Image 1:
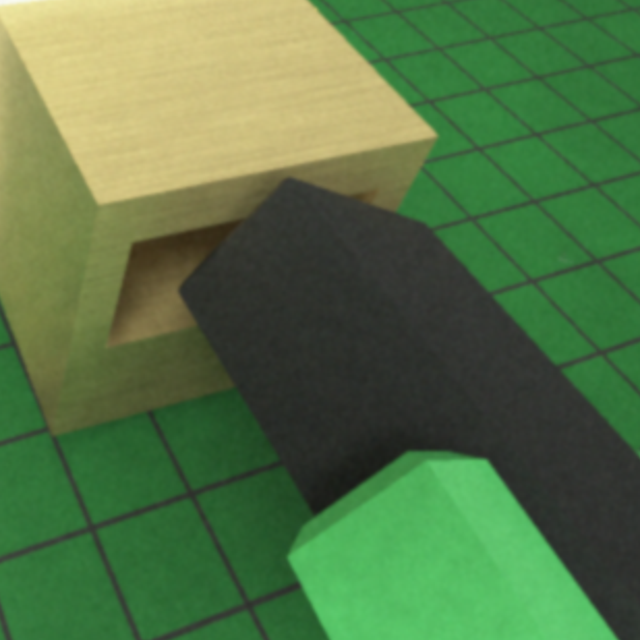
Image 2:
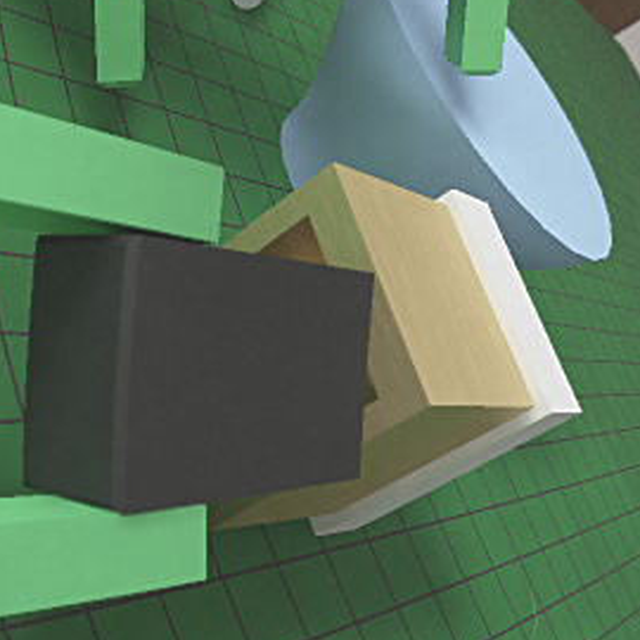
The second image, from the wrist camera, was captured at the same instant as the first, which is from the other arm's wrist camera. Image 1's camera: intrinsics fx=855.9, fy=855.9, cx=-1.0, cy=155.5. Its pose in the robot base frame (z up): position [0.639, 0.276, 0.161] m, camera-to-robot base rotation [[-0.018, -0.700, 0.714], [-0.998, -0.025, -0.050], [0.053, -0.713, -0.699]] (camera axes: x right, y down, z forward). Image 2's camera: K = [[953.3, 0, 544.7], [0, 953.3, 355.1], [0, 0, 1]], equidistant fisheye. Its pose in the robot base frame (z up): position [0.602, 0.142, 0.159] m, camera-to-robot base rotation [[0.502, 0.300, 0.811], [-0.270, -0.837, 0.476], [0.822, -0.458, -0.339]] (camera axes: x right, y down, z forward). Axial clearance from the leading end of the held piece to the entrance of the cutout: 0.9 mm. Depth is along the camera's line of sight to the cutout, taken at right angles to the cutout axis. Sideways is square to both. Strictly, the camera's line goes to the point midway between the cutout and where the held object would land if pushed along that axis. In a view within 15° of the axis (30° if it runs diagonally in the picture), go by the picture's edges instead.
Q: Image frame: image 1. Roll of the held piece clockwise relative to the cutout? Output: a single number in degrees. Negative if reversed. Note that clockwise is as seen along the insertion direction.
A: 31.9

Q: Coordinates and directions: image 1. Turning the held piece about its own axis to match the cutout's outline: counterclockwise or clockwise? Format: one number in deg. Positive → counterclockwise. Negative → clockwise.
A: 31.9

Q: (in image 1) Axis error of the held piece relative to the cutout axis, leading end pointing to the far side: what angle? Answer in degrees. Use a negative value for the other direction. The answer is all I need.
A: -1.3

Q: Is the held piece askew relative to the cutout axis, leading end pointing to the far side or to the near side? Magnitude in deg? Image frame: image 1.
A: Near side, 1.3°

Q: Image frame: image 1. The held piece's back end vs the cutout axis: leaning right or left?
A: Right

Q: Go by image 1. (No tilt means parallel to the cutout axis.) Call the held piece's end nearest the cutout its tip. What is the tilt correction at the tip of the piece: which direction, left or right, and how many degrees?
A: Right, 1.9°

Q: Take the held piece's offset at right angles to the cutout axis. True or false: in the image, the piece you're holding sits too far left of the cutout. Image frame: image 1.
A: False

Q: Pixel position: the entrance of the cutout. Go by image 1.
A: (238, 271)

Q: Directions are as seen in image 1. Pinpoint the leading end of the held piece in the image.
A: (302, 248)

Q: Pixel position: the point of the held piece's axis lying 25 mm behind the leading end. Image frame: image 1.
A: (420, 403)

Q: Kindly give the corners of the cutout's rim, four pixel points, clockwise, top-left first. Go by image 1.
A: (131, 242), (379, 189), (323, 294), (105, 348)

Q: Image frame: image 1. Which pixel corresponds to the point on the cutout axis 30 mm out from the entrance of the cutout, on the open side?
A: (362, 468)

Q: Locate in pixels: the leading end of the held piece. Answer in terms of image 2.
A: (319, 370)

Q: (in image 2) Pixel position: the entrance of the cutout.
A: (293, 335)

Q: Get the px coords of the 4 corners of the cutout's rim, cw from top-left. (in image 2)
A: (219, 279), (308, 214), (378, 398), (281, 456)

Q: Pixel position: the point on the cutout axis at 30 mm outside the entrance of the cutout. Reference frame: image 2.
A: (173, 321)

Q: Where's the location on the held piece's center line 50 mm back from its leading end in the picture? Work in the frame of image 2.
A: (99, 369)

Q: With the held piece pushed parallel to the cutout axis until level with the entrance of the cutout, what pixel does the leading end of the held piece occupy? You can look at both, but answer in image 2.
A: (322, 370)

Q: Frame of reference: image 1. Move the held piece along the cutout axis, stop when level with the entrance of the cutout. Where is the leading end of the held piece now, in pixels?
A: (298, 244)
